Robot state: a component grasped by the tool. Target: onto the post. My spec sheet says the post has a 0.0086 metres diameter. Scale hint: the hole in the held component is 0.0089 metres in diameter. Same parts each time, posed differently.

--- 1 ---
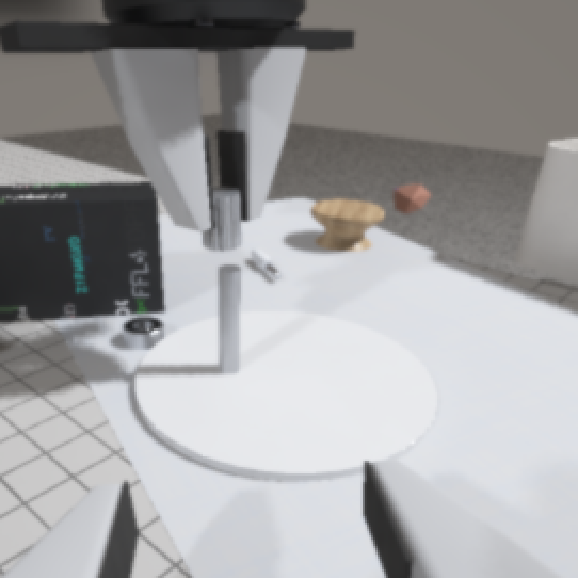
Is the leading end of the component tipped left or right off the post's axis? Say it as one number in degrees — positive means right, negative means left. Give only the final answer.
3

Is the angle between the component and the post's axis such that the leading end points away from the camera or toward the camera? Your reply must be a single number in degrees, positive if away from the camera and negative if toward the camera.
2
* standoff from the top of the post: 8 mm

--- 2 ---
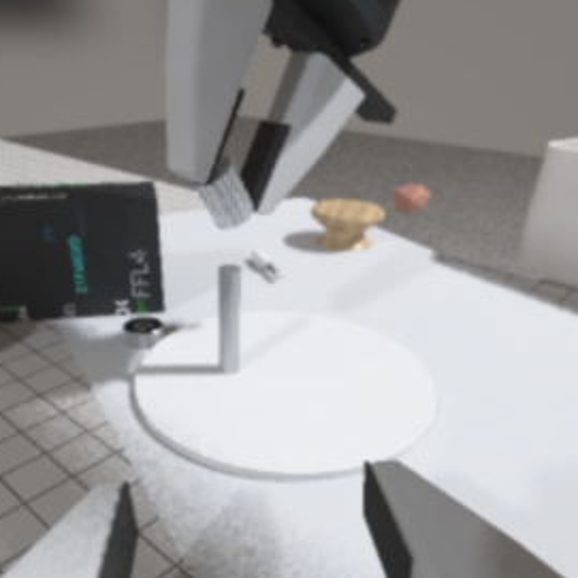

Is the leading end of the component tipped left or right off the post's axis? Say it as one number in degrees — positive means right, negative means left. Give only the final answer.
24

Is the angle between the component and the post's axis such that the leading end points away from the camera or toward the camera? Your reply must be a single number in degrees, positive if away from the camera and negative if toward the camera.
22
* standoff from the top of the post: 21 mm

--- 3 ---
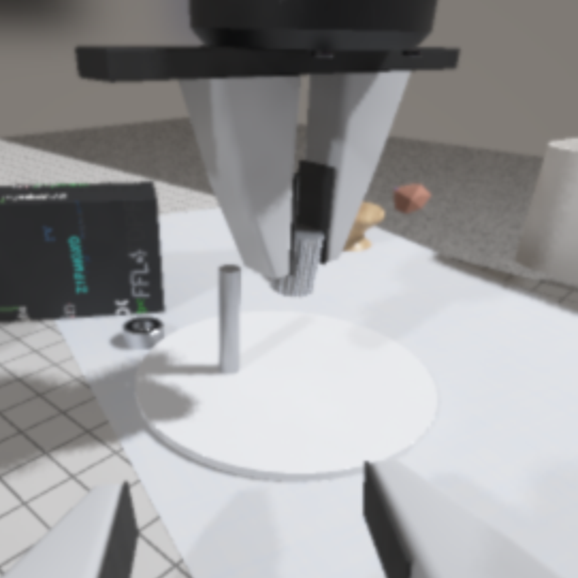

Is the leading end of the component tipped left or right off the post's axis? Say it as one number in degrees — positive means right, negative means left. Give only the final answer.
-5

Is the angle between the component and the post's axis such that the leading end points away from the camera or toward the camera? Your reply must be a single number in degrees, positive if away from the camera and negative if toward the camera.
3

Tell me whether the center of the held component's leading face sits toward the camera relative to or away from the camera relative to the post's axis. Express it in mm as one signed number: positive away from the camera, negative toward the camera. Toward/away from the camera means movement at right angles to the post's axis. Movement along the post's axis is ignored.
-26
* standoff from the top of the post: 4 mm
